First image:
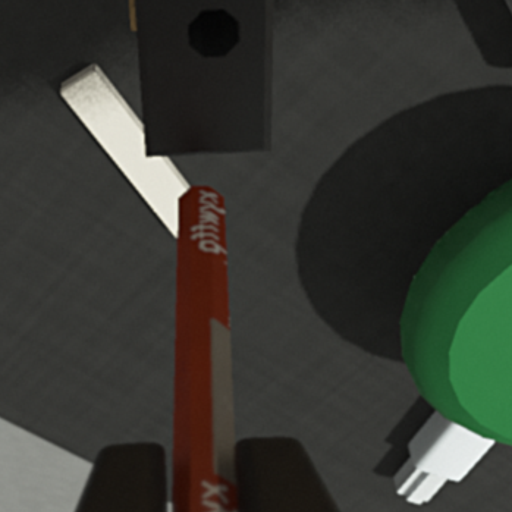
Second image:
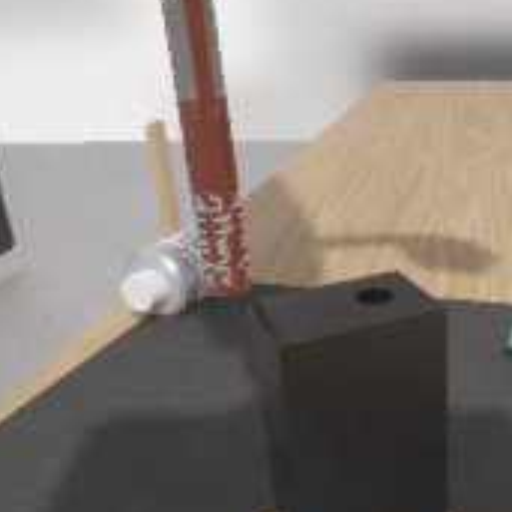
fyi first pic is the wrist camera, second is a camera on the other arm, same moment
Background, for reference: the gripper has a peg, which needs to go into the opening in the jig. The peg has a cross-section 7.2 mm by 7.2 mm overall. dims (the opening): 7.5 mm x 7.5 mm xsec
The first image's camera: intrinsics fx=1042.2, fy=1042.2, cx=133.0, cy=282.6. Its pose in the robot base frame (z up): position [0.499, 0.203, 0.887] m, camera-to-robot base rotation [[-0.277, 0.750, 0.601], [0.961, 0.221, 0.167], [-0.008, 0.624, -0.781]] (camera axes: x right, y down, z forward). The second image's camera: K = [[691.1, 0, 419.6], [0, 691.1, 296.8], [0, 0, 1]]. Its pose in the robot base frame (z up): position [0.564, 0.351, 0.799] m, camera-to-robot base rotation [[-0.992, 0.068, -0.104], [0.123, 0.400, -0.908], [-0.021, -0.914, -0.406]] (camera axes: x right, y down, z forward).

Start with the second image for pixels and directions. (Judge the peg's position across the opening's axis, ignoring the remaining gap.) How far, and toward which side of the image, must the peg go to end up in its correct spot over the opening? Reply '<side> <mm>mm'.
right 25.5mm
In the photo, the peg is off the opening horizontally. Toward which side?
The left side
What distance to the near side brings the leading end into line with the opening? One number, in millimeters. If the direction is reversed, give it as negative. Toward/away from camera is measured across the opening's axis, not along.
-4.5
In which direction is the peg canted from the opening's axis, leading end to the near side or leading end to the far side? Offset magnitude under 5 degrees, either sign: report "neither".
neither
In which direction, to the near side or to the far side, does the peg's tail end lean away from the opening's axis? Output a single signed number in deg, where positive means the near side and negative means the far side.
-2
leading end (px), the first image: (201, 205)
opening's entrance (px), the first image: (213, 33)
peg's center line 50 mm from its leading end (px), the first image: (203, 442)
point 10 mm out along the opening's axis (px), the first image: (217, 65)
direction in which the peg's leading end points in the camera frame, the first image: [0.04, -0.62, 0.78]
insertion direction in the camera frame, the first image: [0.01, -0.62, 0.78]
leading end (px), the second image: (229, 287)
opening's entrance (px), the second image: (374, 296)
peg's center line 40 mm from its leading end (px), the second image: (192, 40)
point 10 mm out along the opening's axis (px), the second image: (371, 245)
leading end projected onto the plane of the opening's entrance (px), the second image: (233, 319)
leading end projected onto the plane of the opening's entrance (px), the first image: (199, 183)
